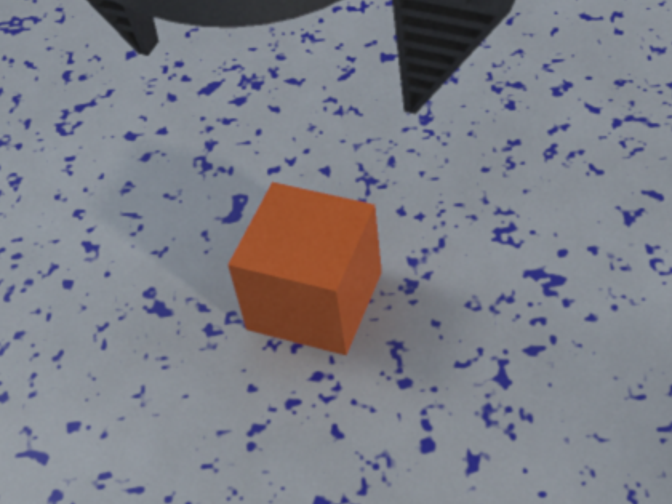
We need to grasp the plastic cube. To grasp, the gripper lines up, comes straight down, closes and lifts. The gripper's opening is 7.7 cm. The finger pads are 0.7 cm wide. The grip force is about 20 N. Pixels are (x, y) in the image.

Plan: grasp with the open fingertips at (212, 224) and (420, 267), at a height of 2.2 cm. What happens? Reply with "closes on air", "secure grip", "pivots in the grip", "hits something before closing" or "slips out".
secure grip
